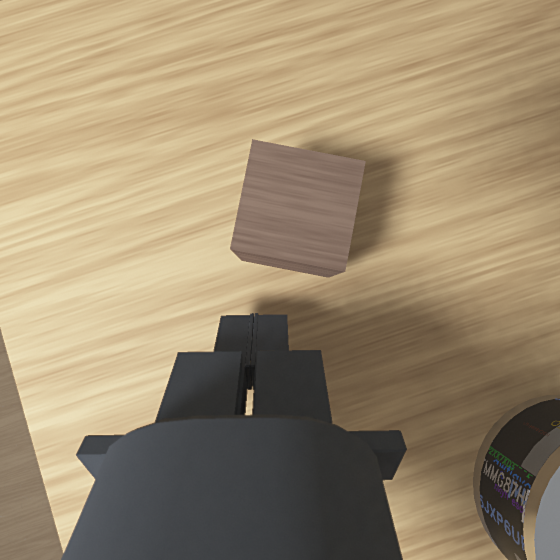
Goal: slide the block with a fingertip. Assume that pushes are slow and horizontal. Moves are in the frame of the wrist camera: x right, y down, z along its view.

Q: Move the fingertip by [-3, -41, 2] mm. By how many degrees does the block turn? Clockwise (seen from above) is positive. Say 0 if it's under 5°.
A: 19

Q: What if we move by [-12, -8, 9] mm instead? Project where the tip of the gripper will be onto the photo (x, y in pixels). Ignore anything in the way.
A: [231, 305]

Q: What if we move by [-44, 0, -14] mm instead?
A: [139, 330]
